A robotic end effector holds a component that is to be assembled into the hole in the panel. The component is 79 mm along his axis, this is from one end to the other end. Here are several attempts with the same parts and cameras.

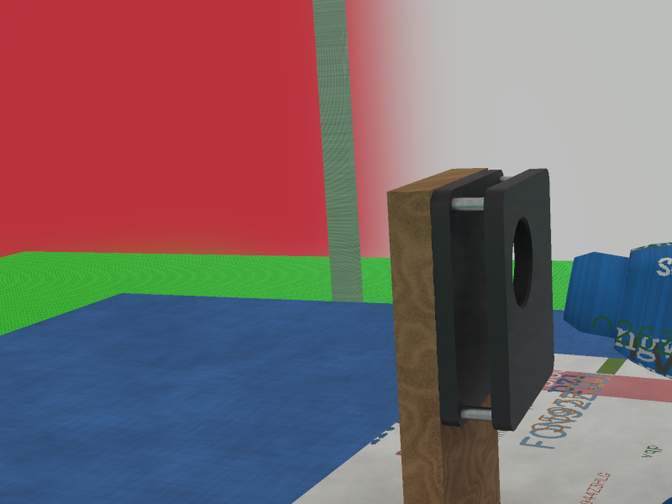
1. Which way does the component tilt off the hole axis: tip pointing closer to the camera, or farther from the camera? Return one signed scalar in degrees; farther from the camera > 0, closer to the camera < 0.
-8
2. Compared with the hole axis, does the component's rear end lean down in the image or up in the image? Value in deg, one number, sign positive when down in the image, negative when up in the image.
9
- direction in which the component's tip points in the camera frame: [-0.95, -0.17, 0.26]

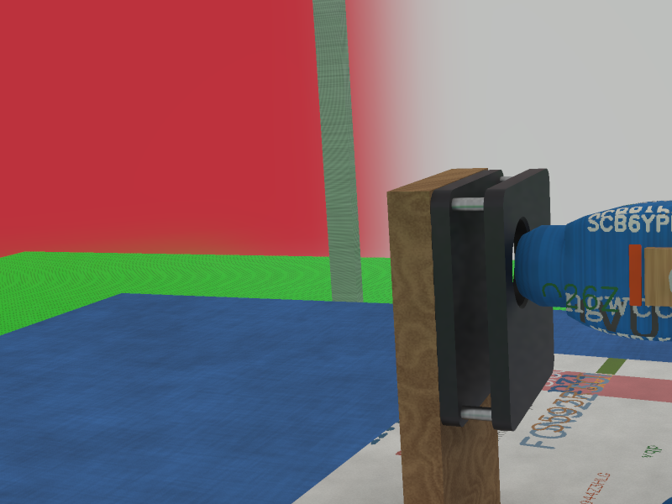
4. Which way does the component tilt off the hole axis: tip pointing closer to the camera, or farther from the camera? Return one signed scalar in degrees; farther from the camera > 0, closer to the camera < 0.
8
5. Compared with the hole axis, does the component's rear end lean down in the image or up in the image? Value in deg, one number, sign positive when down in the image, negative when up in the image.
1
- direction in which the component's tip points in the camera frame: [-0.86, -0.02, 0.52]

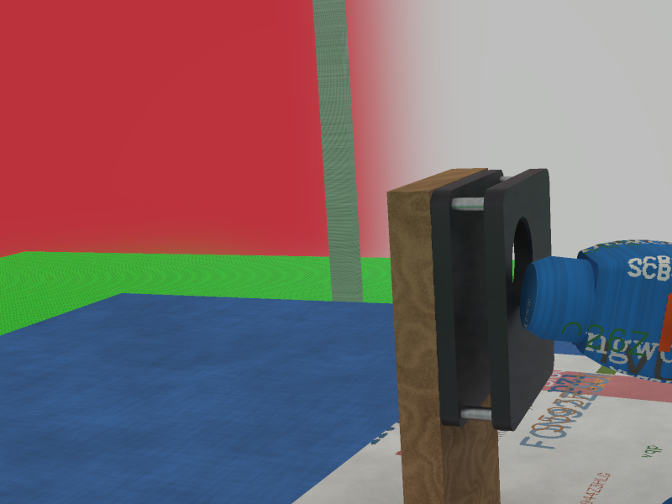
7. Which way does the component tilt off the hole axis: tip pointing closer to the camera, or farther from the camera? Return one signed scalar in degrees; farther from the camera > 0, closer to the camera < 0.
-26
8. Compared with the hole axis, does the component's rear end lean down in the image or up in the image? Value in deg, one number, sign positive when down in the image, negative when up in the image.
5
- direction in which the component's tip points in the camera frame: [-0.99, -0.11, -0.04]

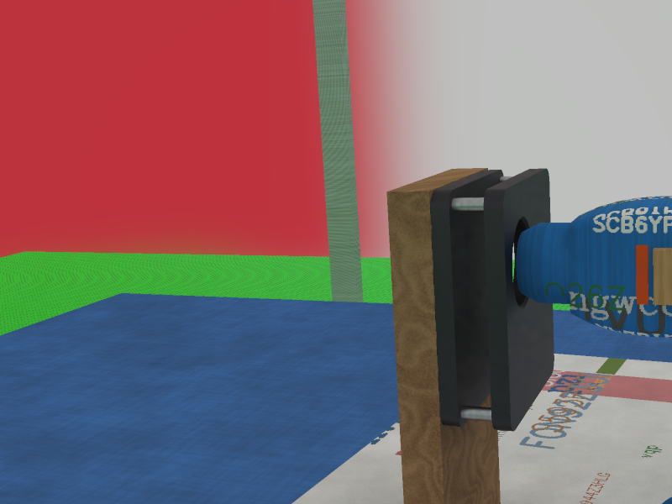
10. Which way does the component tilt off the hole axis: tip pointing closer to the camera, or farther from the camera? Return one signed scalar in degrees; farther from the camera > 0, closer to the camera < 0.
0
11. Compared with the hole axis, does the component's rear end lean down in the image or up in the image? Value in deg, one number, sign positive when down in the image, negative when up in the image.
0
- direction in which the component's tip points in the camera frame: [-0.92, -0.01, 0.40]
